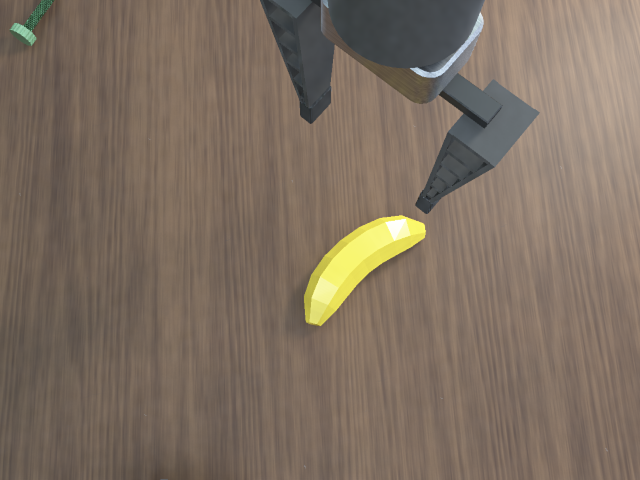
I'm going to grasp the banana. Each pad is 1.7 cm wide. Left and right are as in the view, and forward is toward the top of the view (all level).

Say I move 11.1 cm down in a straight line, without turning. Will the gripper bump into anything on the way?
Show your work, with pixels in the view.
Path of the gripper's tip: (372, 152) to (360, 208)
Height above the table: 10.9 cm to -0.2 cm
After 8.5 cm, a finger hits the banana at (401, 238).
Answer: Yes.
